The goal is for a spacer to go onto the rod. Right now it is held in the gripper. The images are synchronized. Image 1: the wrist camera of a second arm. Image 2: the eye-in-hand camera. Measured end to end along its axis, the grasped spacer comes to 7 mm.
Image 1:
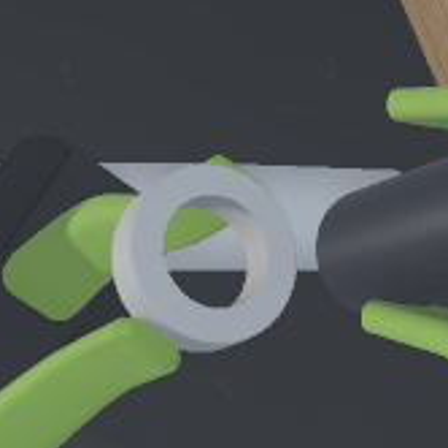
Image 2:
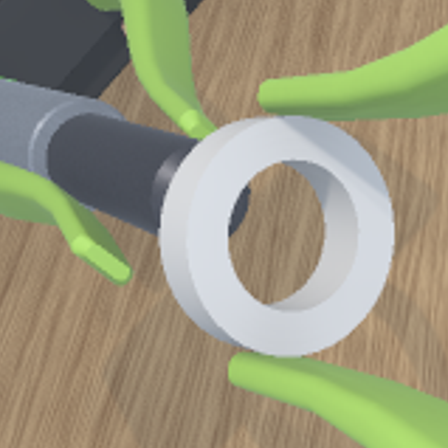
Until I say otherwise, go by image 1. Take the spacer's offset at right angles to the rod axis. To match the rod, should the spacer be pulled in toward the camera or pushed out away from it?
Pushed out
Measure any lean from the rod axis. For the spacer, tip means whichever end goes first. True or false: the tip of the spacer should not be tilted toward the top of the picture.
True
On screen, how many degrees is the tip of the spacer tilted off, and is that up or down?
5°, up
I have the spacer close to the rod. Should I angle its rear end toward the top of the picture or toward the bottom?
Top
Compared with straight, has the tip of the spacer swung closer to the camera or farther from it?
farther
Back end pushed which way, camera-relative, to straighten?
Away from the camera.
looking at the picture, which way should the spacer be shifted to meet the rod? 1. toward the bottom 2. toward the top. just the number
1
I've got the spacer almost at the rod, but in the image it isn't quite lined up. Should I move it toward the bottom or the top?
bottom
